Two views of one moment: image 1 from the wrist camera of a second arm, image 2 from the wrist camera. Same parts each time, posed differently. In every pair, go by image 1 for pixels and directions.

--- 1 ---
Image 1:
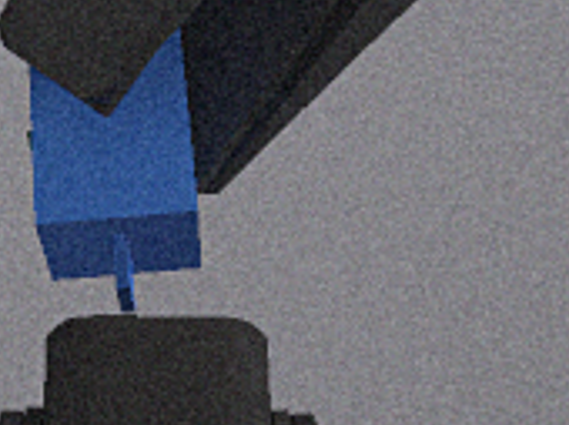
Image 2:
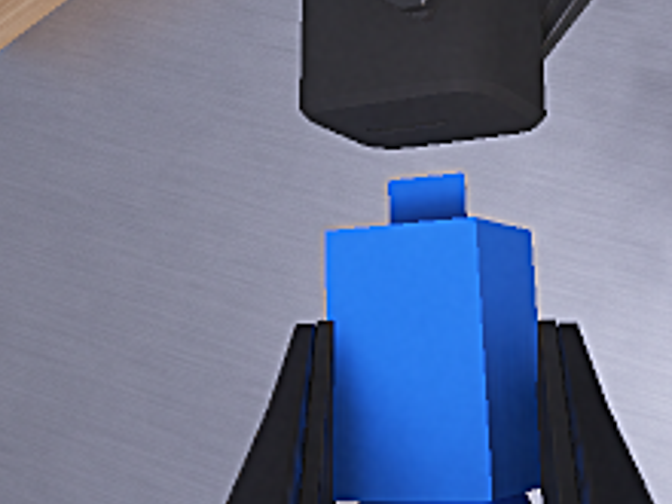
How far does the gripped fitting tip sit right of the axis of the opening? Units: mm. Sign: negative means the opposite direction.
-2.4
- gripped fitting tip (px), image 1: [125, 300]

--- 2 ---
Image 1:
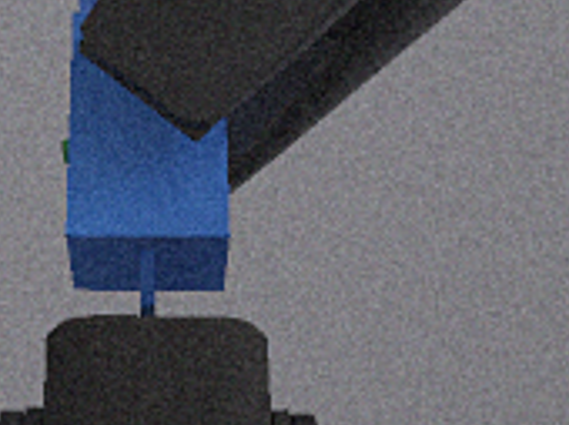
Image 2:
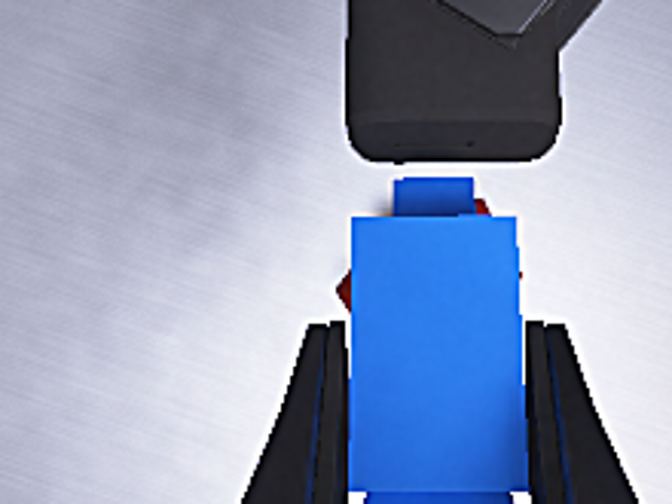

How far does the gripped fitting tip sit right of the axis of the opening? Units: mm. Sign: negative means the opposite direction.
0.0
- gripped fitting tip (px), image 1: [148, 318]

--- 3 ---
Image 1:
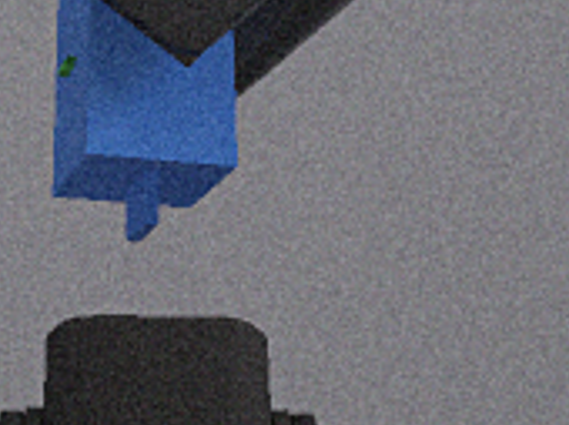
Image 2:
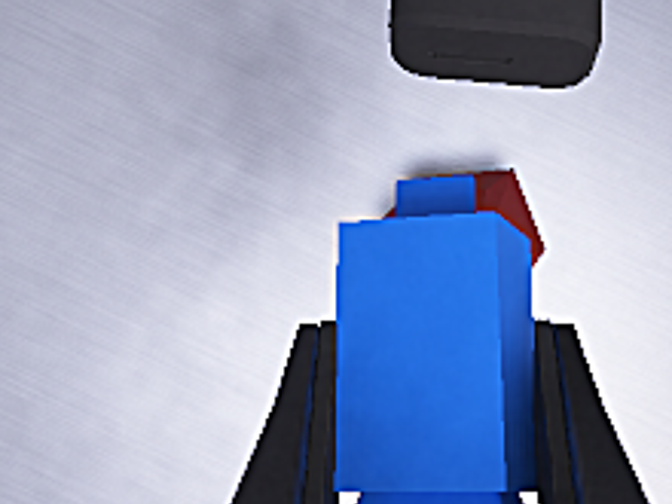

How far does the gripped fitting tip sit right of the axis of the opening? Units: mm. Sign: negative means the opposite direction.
-0.7
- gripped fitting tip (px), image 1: [141, 233]

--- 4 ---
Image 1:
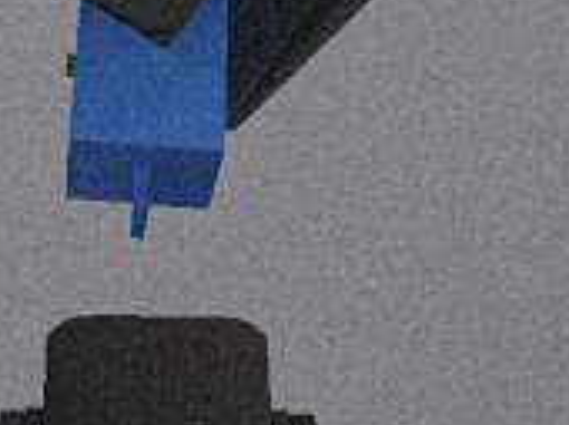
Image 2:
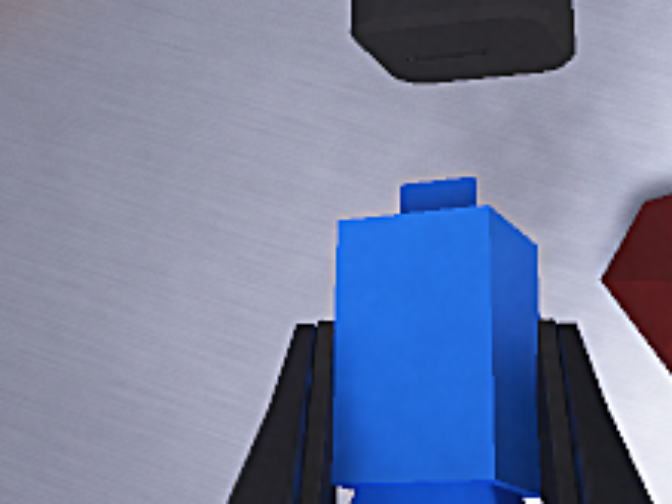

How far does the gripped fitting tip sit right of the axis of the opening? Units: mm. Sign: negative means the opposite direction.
-1.0
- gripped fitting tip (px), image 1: [138, 225]
